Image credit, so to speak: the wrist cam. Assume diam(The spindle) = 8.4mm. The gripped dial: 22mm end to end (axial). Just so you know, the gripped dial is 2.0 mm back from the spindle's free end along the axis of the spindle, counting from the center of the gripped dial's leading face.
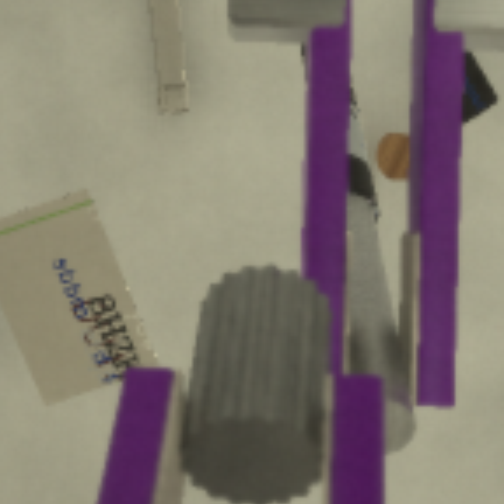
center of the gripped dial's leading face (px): (266, 312)
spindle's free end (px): (383, 428)
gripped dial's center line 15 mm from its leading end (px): (257, 411)
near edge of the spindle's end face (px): (381, 401)
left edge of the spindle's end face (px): (350, 431)
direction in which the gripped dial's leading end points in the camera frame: [0.02, -0.66, 0.75]
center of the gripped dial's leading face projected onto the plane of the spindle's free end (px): (266, 303)
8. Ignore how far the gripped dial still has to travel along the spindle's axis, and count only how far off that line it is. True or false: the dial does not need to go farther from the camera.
False
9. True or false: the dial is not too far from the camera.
True
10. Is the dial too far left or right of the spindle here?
left
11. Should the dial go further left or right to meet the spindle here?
right
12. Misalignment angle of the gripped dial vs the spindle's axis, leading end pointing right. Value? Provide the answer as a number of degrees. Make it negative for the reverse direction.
6
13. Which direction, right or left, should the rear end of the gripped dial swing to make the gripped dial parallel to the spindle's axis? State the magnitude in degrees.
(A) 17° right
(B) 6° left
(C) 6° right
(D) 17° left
C
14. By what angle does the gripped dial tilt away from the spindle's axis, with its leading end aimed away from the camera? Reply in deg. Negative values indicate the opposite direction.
-13
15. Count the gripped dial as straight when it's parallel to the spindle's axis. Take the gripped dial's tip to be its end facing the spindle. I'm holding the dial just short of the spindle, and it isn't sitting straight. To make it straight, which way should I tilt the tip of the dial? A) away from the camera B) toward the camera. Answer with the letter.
A
